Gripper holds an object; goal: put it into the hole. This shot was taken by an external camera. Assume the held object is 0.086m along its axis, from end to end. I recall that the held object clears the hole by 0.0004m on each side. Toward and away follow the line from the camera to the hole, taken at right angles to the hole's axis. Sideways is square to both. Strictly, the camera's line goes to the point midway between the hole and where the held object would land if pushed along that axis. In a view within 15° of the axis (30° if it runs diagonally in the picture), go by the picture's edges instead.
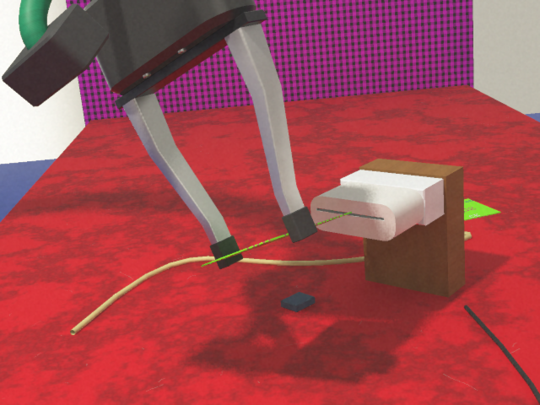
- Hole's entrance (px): (349, 214)
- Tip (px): (318, 224)
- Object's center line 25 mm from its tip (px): (296, 232)
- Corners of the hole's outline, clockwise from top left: (317, 208), (382, 218), (382, 220), (317, 210)
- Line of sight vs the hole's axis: 38°
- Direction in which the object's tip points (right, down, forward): [0.59, -0.16, 0.79]
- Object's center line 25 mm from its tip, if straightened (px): (294, 236)
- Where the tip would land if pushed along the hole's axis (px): (356, 204)
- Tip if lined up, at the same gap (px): (310, 234)
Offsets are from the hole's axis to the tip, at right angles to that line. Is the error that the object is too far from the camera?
No
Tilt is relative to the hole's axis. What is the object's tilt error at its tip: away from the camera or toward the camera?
The tip is off by 6° away from the camera.
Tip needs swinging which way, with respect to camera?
Toward the camera.
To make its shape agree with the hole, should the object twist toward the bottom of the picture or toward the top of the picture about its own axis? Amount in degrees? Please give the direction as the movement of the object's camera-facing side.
24° down
